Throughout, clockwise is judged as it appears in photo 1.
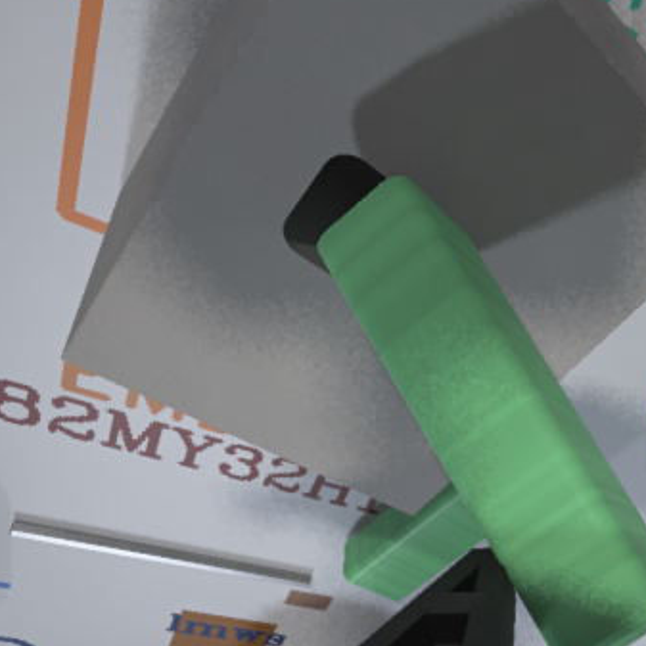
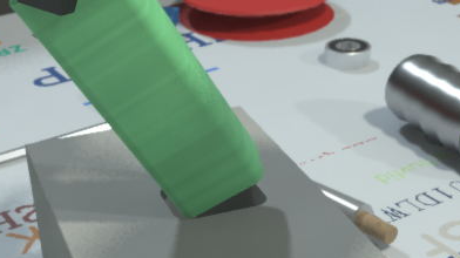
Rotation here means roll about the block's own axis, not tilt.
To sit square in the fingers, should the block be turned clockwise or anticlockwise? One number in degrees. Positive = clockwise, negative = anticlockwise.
19
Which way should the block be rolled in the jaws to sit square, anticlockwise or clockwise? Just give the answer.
clockwise
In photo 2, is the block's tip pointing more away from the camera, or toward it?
away
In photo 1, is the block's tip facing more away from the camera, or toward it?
away
